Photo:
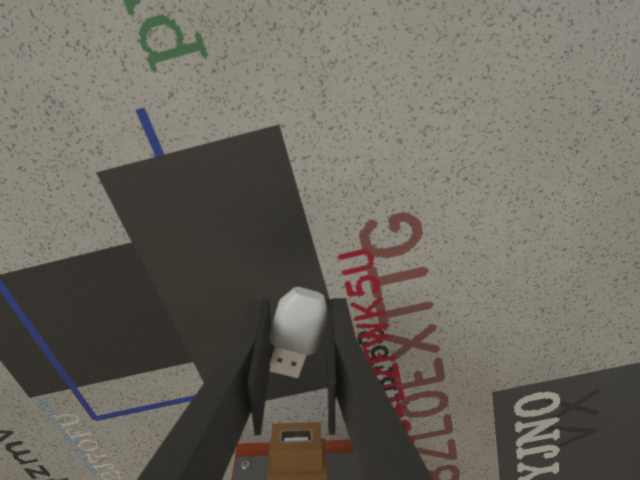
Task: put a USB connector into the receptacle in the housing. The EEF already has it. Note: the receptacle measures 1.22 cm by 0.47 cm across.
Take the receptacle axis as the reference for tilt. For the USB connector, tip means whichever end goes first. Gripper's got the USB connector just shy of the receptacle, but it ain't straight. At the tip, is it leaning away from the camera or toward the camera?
Toward
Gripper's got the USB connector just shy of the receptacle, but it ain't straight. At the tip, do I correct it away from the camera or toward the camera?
Away
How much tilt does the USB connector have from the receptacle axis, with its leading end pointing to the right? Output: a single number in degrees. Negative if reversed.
-19.0
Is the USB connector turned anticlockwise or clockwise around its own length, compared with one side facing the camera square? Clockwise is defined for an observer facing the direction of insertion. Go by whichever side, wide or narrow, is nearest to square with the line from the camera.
anticlockwise
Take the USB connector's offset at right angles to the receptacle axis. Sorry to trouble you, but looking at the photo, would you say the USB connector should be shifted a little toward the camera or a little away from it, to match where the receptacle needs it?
away
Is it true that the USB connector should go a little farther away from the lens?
Yes
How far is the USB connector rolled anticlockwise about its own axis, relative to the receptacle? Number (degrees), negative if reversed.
-1.6
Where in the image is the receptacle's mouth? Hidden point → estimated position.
[296, 435]
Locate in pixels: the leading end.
[282, 371]
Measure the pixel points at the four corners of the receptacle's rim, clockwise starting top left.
[281, 431], [310, 430], [311, 440], [281, 441]
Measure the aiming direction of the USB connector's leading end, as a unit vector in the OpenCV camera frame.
[-0.30, 0.91, 0.29]
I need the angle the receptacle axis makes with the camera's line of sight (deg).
38.7°
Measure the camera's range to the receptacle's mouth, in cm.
19.3 cm
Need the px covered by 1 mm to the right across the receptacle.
2.4
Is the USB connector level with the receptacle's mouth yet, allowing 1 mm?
no
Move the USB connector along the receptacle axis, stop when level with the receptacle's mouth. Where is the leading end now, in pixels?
[287, 438]
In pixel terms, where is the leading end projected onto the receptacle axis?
[292, 368]
